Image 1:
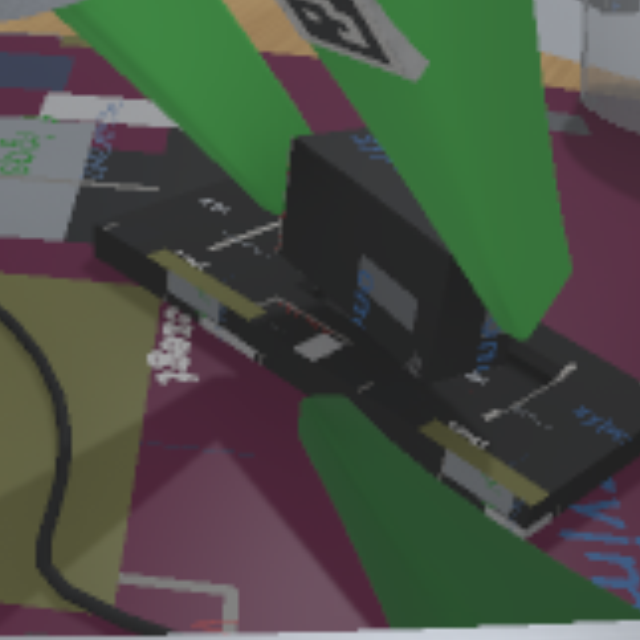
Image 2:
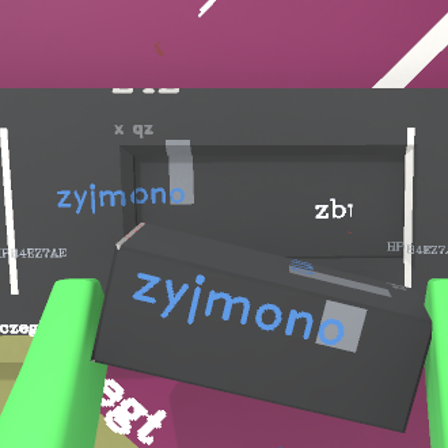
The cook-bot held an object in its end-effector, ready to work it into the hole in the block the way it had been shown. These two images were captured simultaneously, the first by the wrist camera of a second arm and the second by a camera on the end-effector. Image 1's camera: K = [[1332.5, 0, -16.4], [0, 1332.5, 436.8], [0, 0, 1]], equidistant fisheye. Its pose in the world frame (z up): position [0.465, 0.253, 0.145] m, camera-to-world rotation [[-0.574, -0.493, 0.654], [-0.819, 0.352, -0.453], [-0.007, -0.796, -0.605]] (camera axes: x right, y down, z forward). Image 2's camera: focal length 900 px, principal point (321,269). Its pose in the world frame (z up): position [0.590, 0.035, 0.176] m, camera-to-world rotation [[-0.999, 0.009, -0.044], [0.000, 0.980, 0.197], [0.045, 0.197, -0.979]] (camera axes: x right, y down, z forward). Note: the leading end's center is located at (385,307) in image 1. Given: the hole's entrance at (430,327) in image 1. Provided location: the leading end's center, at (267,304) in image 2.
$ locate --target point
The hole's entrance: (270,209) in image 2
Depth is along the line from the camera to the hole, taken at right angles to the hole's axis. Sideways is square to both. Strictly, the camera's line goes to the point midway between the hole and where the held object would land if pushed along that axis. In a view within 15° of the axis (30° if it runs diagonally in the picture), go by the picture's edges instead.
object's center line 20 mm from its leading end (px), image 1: (402,212)
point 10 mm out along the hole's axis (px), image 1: (439,284)
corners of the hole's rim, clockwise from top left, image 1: (306,286), (368,260), (558,371), (501,405)
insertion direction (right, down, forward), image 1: [0.01, 0.80, 0.61]
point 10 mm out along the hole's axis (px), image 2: (269,216)
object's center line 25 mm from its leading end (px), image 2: (264,341)
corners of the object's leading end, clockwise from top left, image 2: (144,225), (409,290), (384,380), (123,319)
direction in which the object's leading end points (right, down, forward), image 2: [-0.04, -0.18, 0.98]
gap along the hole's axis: 9.9 mm
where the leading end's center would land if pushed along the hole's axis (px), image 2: (268,292)
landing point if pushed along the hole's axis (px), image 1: (377,351)

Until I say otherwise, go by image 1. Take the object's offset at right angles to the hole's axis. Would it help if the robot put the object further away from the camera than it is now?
Yes

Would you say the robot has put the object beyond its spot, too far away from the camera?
No

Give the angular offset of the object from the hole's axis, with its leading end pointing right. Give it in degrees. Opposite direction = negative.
0

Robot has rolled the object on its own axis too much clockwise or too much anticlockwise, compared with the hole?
clockwise

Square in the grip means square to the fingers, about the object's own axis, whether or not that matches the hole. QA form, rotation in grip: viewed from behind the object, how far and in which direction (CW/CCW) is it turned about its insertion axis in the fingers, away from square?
14° CW

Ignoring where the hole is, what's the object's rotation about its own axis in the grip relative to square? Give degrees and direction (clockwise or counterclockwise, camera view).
14° clockwise

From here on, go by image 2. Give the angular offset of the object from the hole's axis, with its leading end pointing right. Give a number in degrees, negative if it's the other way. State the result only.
0
